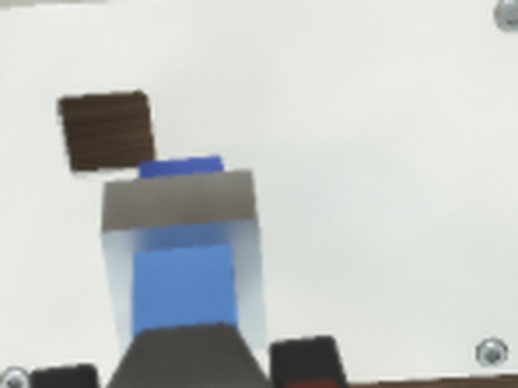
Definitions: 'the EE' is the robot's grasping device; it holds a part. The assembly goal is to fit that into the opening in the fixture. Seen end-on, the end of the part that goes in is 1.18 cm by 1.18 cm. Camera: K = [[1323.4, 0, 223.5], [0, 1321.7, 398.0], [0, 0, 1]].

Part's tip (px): (183, 193)
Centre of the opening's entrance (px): (108, 136)
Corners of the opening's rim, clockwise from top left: (57, 98), (147, 92), (157, 172), (70, 178)
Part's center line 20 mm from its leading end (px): (186, 277)
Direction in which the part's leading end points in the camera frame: [-0.04, -0.66, 0.75]
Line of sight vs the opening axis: 28.4°
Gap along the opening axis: 0.98 cm
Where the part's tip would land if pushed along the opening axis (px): (185, 159)
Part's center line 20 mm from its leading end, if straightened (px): (179, 272)

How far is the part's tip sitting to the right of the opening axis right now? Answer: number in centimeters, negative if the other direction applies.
1.15

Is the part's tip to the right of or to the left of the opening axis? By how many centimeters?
1.15 cm right

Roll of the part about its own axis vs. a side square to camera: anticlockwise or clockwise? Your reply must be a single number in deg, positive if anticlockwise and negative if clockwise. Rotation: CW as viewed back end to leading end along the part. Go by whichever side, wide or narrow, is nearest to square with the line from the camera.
3.7

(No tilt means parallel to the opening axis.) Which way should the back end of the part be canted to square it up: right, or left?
It should be canted left.
